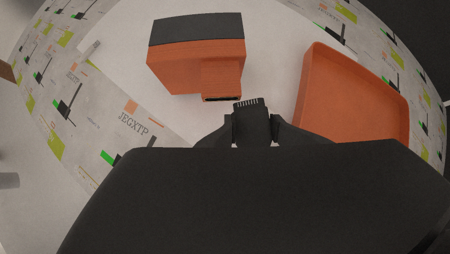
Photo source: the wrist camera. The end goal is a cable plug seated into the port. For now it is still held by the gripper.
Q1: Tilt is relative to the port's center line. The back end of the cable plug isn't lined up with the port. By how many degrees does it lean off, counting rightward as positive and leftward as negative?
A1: +4°
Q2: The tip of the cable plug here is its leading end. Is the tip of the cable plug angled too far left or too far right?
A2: Too far left
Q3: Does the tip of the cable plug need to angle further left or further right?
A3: Further right
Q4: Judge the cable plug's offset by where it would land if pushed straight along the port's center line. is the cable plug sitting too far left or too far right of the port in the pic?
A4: too far right
